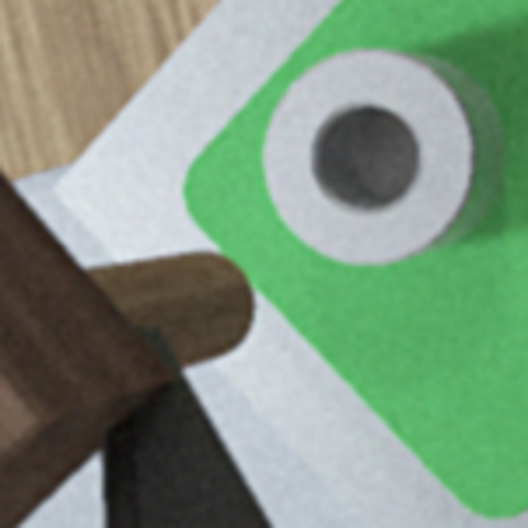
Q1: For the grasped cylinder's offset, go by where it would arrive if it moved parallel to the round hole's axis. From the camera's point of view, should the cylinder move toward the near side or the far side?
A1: Toward the near side.
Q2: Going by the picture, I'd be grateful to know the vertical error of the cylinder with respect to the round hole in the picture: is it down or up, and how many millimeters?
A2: Down, 11.6 mm
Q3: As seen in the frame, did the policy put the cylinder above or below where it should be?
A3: Below
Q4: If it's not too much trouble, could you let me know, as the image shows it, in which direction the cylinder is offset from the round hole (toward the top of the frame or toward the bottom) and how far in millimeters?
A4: Toward the bottom of the frame, 11.6 mm
